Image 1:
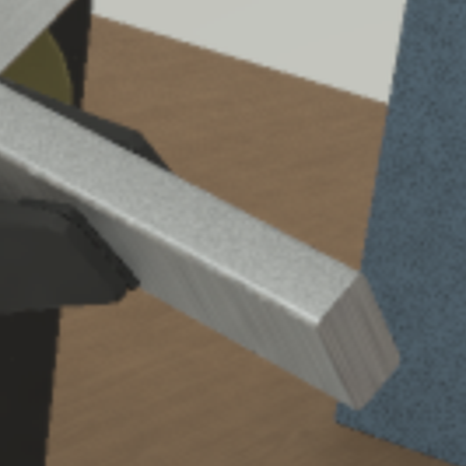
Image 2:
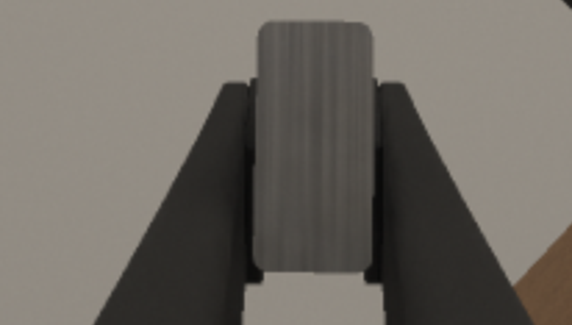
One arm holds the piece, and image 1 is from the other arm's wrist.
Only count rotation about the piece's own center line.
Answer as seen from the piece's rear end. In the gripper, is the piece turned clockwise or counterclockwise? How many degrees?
Clockwise, 1°
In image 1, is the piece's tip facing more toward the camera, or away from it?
Toward
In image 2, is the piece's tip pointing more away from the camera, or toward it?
Away
